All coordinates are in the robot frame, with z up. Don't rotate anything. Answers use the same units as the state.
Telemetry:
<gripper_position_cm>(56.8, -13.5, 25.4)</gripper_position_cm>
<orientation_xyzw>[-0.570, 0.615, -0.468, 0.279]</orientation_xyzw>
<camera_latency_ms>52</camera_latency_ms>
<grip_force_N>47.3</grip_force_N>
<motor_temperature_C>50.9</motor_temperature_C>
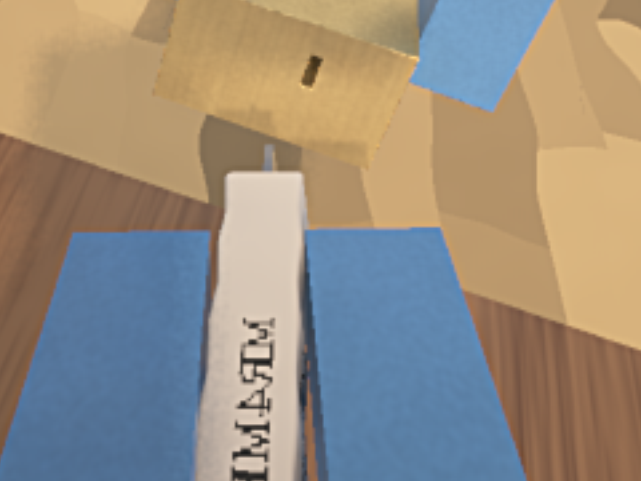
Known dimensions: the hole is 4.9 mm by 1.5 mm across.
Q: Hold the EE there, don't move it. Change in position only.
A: (0.0, 0.0, 0.0)
